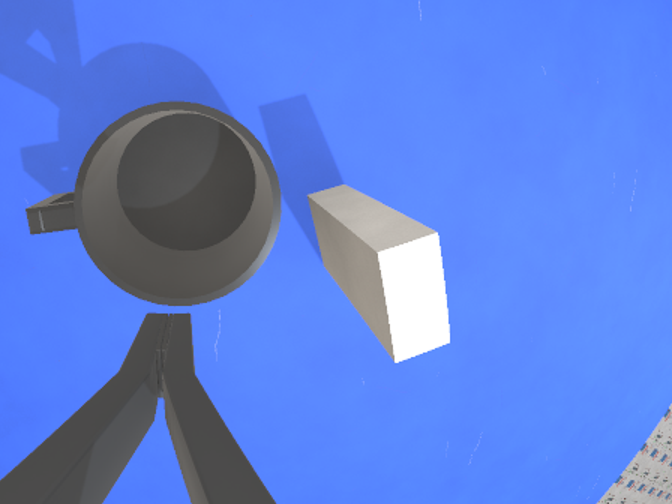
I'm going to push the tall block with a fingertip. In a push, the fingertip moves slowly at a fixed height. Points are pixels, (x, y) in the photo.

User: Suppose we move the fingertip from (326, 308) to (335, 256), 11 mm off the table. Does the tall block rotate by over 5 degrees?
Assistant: No
